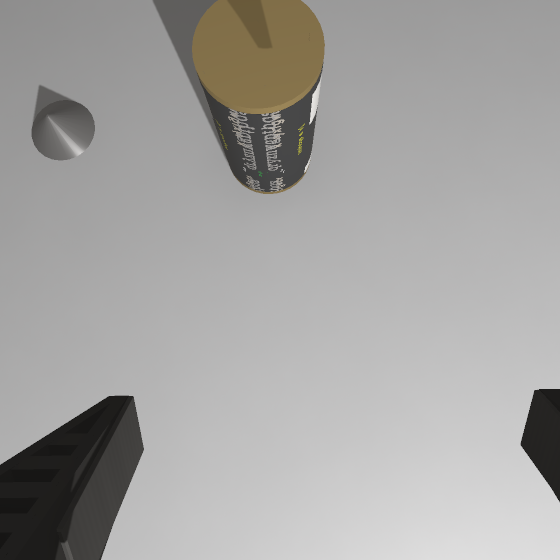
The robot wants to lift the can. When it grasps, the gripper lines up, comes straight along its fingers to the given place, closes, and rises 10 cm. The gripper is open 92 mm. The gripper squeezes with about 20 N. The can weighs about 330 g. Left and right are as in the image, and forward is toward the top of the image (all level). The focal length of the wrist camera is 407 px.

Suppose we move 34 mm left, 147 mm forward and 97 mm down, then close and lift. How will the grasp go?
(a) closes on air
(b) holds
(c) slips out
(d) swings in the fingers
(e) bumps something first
b

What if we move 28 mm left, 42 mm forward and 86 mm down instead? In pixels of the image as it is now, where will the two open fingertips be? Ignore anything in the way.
(149, 288) and (348, 284)

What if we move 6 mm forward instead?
(140, 398) and (524, 392)

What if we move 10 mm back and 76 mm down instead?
(203, 407) and (422, 404)

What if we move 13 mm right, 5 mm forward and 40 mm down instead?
(221, 383) and (494, 378)
